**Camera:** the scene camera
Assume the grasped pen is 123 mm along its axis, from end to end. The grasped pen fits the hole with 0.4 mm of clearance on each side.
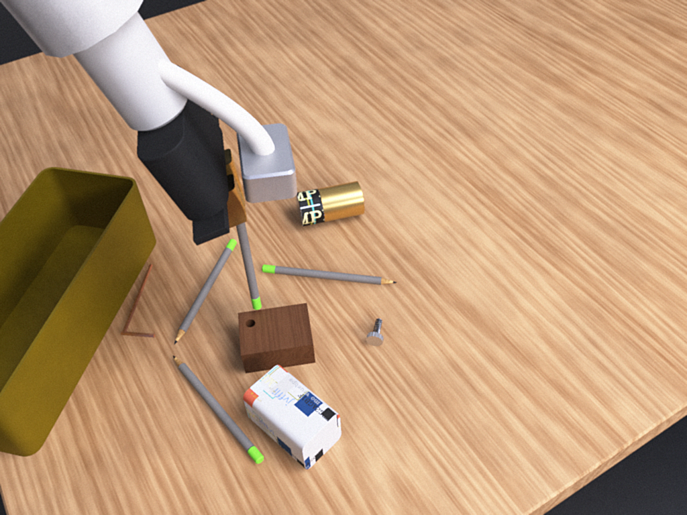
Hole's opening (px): (250, 323)
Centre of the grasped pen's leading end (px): (257, 307)
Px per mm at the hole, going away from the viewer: 1.0
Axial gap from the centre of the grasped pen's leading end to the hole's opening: 3.4 mm
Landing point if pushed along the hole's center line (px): (257, 310)
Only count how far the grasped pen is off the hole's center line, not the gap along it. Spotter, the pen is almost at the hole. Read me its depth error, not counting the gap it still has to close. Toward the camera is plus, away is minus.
-11.6 mm
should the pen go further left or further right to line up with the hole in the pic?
further left
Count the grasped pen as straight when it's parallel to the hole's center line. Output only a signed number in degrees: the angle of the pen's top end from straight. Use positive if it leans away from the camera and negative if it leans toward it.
10
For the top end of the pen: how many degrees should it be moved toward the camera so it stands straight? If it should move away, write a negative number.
+10°
